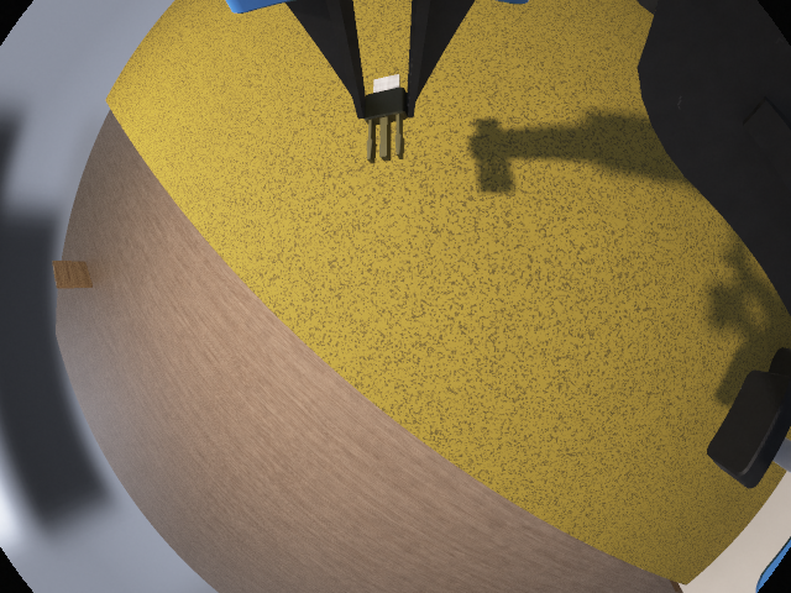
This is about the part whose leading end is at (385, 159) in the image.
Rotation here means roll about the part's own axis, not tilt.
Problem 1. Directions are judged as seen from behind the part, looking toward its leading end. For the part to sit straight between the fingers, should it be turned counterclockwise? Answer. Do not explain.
Yes

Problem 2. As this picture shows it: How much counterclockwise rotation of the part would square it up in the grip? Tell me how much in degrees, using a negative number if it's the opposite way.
-18.7

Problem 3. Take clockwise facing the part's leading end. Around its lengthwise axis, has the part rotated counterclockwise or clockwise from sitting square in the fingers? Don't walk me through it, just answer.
Counterclockwise

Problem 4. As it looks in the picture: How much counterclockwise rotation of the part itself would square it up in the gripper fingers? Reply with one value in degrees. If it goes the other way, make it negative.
-18.7
